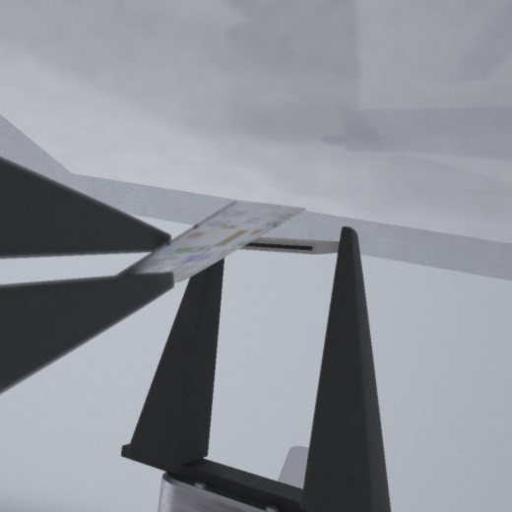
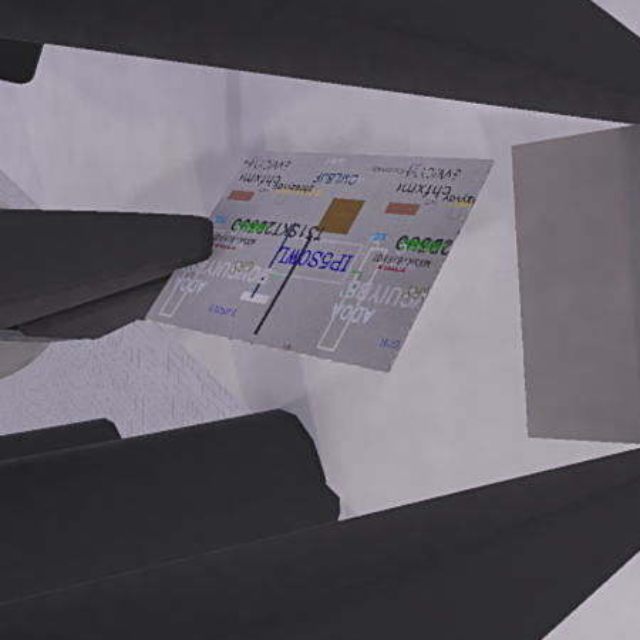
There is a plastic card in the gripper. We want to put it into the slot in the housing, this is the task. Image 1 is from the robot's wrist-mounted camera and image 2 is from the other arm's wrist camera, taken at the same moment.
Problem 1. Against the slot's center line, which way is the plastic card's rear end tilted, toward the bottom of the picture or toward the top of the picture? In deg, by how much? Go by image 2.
Up, 9°
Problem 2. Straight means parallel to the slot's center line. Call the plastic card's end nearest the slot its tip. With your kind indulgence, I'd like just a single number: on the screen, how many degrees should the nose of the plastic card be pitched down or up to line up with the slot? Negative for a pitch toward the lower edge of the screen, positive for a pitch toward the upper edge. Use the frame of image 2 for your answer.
+9°
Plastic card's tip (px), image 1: (241, 246)
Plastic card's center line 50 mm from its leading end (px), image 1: (194, 252)
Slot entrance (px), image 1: (246, 244)
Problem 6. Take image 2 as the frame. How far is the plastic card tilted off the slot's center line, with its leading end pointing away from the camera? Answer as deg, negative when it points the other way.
0
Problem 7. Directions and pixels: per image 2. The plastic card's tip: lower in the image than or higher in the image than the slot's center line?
Higher
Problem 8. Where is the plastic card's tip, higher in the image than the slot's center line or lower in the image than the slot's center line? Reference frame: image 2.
Higher
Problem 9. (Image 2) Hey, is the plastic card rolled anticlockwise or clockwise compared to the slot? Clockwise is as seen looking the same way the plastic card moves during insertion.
Anticlockwise
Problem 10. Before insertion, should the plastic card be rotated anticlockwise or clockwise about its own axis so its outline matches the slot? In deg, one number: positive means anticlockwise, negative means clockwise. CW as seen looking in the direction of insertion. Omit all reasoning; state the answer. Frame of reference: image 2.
-33
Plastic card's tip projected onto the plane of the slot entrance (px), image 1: (263, 245)
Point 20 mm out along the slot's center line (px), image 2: (450, 296)
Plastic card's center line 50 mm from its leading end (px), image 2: (290, 242)
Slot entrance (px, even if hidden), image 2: (525, 292)
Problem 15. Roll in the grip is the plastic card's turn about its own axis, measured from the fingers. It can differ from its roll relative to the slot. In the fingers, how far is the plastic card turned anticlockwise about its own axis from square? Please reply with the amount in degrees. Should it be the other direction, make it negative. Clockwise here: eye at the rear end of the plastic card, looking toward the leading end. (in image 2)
+26
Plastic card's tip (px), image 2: (444, 261)
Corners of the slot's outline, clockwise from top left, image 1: (189, 238), (310, 246), (310, 250), (189, 242)
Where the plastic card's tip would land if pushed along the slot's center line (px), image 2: (523, 254)
